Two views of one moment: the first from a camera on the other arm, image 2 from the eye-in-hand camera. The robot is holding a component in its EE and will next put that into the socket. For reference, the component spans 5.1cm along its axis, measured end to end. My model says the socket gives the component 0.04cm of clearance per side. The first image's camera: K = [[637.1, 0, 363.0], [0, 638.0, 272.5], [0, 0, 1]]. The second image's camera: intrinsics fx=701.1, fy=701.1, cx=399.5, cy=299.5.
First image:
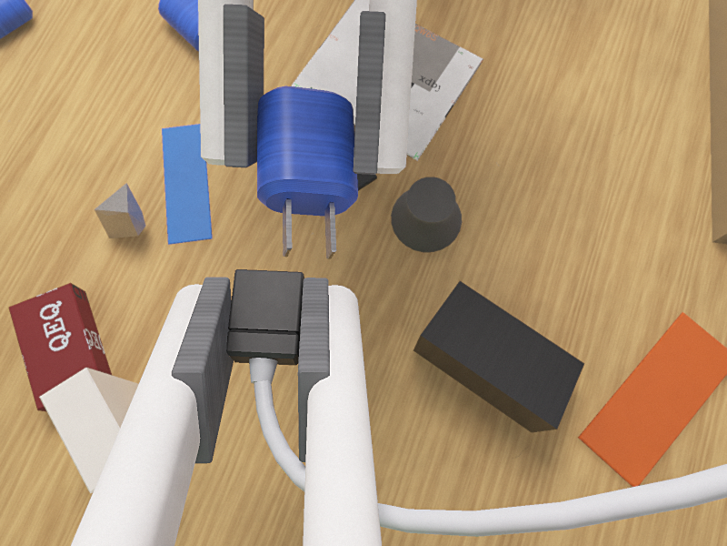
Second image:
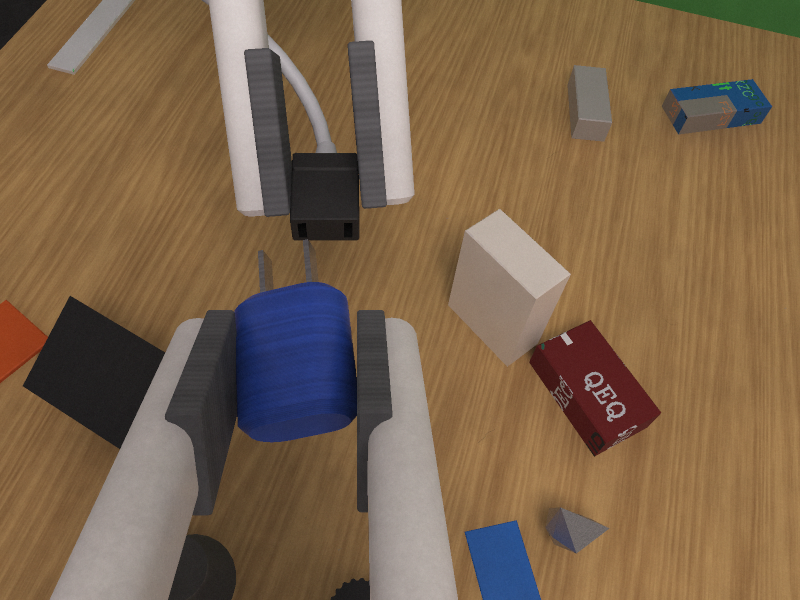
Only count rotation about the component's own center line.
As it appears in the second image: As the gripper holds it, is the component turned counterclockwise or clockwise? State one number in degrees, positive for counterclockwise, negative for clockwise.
16

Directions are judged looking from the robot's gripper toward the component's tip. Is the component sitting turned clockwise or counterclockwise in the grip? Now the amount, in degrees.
Counterclockwise, 16 degrees

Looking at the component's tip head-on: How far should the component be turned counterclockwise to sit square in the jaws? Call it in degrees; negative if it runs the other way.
16

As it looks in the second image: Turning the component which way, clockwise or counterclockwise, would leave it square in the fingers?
Clockwise
